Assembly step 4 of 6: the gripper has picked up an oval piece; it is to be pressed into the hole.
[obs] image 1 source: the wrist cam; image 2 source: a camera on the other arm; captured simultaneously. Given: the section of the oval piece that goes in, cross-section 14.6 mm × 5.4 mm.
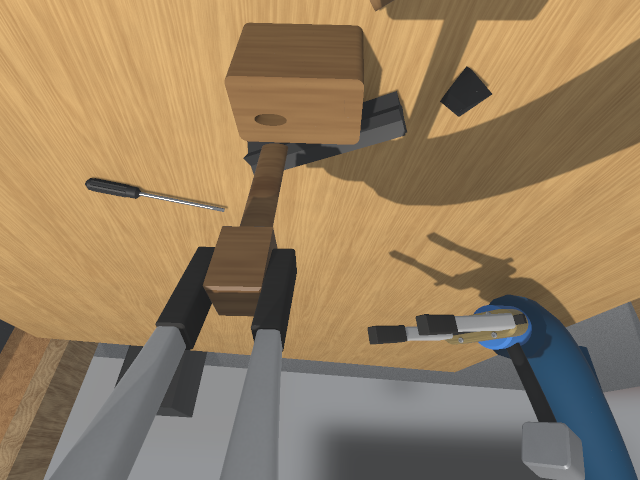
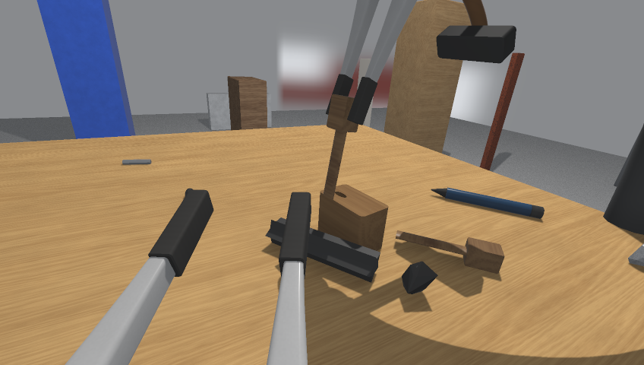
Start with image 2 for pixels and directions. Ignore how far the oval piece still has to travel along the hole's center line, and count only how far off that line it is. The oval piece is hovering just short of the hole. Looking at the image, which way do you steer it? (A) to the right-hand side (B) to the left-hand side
A

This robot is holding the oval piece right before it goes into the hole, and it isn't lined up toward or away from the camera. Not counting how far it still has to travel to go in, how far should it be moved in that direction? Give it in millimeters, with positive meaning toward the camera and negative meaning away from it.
-11.6 mm

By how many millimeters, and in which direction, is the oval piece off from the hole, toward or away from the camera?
11.6 mm toward the camera

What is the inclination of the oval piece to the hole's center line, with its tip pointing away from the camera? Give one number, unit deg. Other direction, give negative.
-5
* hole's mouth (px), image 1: (270, 119)
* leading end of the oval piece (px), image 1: (275, 147)
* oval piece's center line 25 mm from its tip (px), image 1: (268, 176)
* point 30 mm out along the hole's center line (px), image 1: (261, 162)
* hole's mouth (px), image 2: (340, 194)
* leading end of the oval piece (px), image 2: (328, 196)
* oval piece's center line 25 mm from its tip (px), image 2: (332, 173)
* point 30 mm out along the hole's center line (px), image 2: (343, 167)
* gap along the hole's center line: 1.8 mm
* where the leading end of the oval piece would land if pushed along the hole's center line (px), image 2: (328, 198)
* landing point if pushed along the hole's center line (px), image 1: (275, 145)
